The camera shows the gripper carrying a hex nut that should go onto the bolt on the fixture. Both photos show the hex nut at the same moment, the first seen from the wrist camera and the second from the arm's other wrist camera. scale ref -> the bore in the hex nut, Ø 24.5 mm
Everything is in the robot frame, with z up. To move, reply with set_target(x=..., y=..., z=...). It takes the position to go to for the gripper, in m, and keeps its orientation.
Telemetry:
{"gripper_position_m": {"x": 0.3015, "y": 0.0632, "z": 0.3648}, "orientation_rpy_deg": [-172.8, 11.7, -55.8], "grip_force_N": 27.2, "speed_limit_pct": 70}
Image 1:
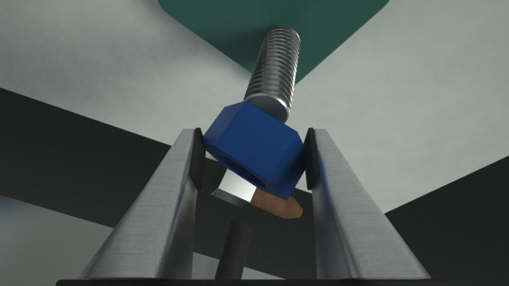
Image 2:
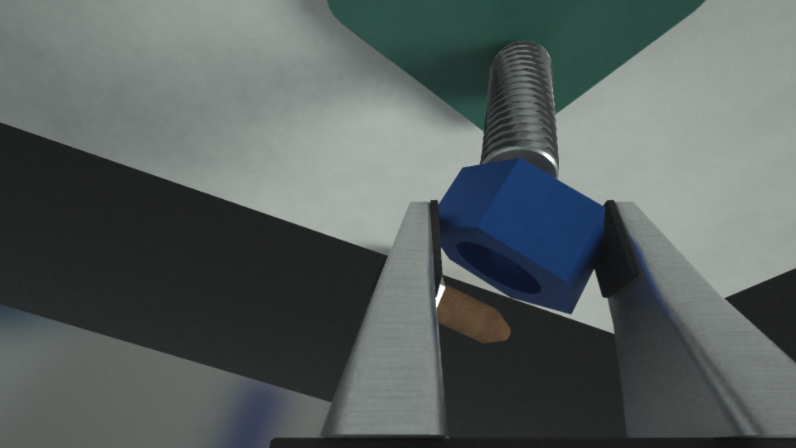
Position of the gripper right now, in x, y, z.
{"x": 0.3015, "y": 0.0632, "z": 0.3648}

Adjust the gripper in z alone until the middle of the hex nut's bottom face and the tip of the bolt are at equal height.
set_target(x=0.3015, y=0.0632, z=0.3514)

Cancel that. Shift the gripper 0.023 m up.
set_target(x=0.3015, y=0.0632, z=0.3878)
